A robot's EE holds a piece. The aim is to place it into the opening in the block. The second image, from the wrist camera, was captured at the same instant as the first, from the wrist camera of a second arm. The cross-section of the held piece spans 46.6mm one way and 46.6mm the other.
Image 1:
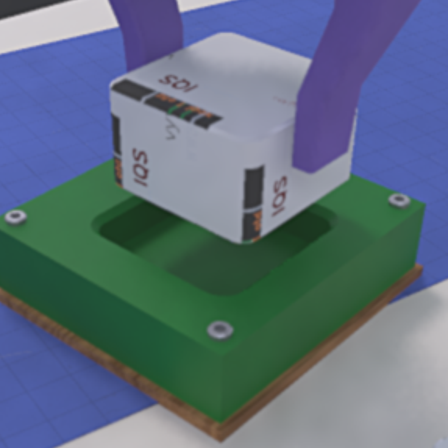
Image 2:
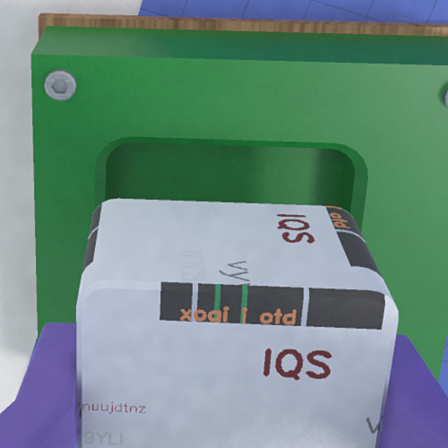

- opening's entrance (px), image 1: (215, 221)
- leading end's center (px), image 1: (232, 179)
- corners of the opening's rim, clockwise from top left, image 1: (90, 224), (206, 160), (339, 217), (226, 296)
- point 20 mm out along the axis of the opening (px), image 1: (216, 155)
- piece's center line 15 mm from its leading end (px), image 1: (234, 128)
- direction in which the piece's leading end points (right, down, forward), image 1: [-0.01, 0.78, 0.62]
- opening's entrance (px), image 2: (224, 260)
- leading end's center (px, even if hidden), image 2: (216, 313)
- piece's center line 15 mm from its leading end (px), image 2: (222, 365)
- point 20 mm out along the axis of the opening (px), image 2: (233, 320)
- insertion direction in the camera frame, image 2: [0.05, -0.33, 0.94]
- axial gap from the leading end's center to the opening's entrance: 11.8 mm
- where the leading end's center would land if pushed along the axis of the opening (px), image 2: (213, 279)
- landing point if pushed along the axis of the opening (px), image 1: (231, 217)
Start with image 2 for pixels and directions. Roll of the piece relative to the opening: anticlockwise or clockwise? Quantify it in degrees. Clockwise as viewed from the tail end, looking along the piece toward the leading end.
0°
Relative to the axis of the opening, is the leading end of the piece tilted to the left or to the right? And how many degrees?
0°
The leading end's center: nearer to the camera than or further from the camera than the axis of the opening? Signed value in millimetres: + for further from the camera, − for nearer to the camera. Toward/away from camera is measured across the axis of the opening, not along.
3.8
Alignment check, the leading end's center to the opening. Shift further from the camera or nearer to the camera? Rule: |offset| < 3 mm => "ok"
nearer
